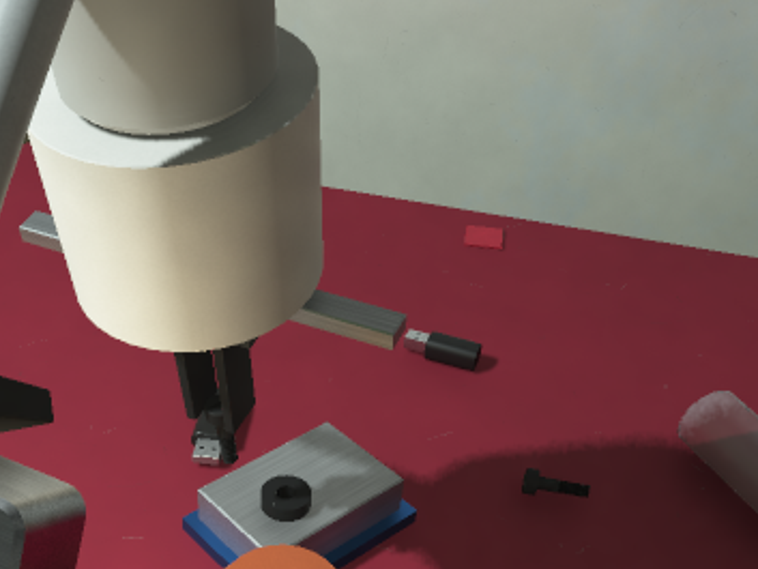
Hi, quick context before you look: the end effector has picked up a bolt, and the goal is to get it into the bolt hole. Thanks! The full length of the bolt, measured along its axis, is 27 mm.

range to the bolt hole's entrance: 34.5 cm
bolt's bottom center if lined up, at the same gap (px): (287, 447)
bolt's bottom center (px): (230, 458)
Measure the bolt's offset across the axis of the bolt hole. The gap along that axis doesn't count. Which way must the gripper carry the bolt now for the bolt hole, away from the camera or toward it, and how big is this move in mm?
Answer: Away from the camera, 6 mm.
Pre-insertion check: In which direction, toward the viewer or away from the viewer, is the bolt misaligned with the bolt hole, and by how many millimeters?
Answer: Toward the viewer, 6 mm
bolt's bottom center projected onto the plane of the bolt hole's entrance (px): (231, 503)
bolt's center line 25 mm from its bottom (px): (220, 407)
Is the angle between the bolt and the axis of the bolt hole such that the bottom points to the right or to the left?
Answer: right
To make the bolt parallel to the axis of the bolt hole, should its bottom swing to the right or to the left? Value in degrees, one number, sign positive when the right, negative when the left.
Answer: -6
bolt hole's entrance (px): (286, 492)
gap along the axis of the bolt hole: 2.3 cm
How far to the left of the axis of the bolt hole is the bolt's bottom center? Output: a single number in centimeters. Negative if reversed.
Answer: 2.1
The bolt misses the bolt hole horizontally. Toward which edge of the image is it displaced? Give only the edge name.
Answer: left
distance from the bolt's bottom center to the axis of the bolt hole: 2.2 cm
